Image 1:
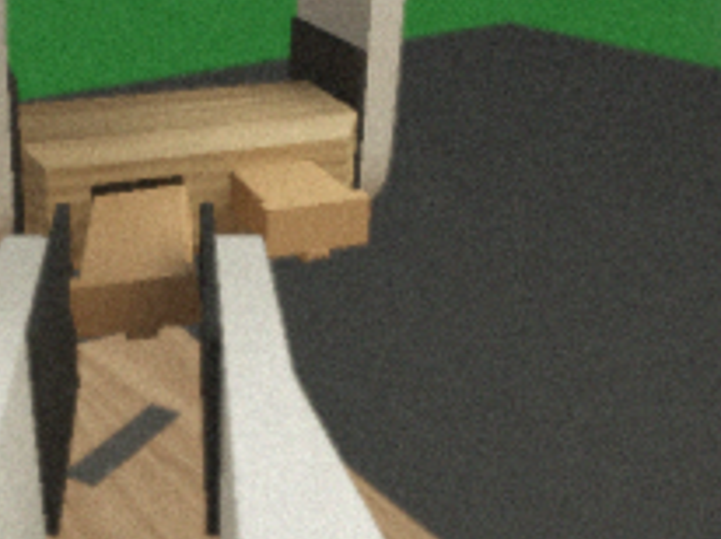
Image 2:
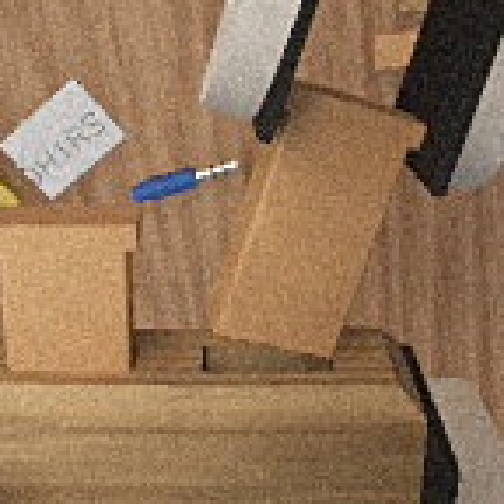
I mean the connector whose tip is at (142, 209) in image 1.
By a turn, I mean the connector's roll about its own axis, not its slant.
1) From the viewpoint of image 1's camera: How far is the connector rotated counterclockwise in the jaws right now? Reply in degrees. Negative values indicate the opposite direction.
8.5
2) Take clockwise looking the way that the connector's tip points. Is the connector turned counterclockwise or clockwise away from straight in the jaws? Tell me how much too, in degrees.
8.5° counterclockwise
